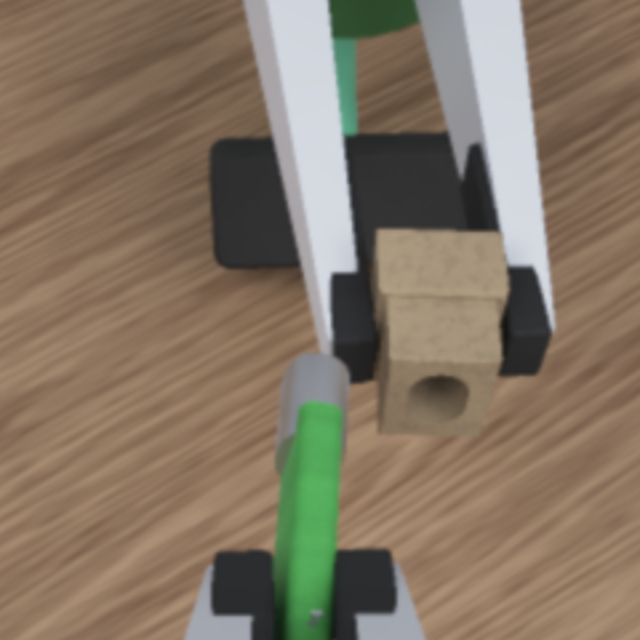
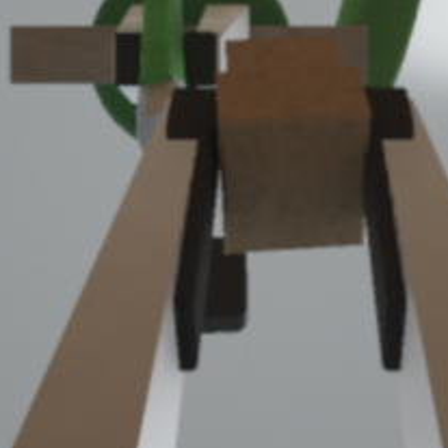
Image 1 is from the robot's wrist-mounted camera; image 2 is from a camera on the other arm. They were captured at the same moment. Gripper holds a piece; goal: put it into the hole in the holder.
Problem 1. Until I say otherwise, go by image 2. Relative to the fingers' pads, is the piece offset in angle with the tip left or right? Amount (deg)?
right, 4°
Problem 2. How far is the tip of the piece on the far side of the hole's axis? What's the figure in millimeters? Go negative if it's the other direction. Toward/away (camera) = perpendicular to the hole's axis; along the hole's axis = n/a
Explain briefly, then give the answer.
Image 2: tip at (164, 140), hole at (279, 90)
Image 1: tip at (314, 380), hole at (436, 400)
Let g be the gap along the axis, d the offset away from image 2's camera, and s the offset to the right in image 2
s ≈ -18.4 mm
In image 2 it looks -5.2 mm out along the axis: 0.53 g - 0.84 d - 0.11 s = -5.2
In image 1 it looks -3.7 mm out along the axis: 0.8 g - 0.59 d + 0.09 s = -3.7
Solving: g = 7.1 mm, d = 13.1 mm
=> +13.1
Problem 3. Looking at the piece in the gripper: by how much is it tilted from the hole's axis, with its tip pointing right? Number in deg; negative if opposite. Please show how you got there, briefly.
Tip at (164, 140)
50 mm back along its center line: (164, 17)
If it were straight, that would be at (171, 5)
The difference has a component of 8.3 px left
At about 4.71 px/mm, that's 8.3 / 4.71 = 1.8 mm
Its rear end leans asin(1.8 / 50) = 2° that way, so its tip points right
=> +2
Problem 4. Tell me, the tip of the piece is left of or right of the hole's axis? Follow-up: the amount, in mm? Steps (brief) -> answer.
Tip at (164, 140), hole at (279, 90)
Gap along the axis ≈ 7.3 mm
Pushed straight in, it lands at (163, 167)
Its miss has a component of 119.5 px left
Scale that way ≈ 6.5 px/mm
Offset = 119.5 / 6.5 = 18.4 mm
=> left, 18.4 mm
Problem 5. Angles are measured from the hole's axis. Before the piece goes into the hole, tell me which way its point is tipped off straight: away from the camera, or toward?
Toward
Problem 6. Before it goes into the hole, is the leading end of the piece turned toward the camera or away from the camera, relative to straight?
toward
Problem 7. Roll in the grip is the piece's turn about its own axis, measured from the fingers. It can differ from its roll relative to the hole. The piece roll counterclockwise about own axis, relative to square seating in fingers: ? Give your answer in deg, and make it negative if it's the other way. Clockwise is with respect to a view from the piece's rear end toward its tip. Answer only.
-12
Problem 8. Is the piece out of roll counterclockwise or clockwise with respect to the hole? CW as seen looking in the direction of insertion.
clockwise
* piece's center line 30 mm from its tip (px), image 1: (302, 572)
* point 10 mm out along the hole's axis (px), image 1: (439, 456)
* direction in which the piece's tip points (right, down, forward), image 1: [0.06, -0.84, 0.54]
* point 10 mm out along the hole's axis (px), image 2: (274, 58)
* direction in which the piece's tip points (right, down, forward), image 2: [0.13, 0.47, -0.88]
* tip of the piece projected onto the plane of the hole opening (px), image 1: (315, 338)
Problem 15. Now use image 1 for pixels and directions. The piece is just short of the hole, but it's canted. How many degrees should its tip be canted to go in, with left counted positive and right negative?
+2°
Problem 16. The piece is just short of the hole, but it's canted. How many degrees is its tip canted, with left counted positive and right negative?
-2°
